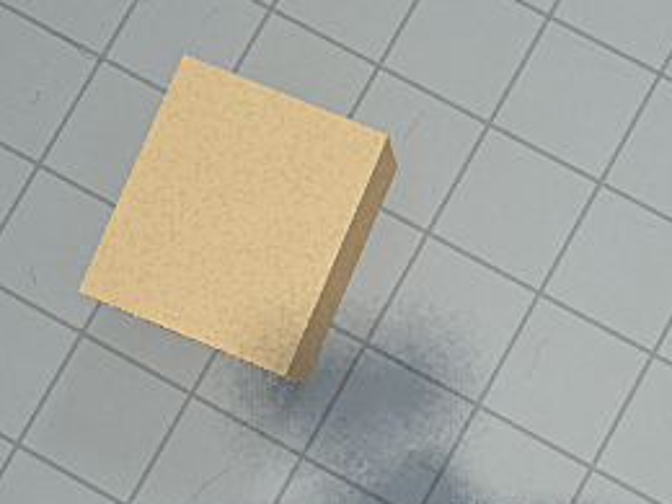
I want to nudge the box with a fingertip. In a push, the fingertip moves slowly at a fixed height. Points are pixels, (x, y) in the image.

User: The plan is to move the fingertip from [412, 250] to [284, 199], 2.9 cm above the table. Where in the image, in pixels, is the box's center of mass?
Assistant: [246, 226]

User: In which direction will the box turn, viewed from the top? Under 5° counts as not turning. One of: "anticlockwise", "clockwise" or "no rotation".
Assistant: anticlockwise
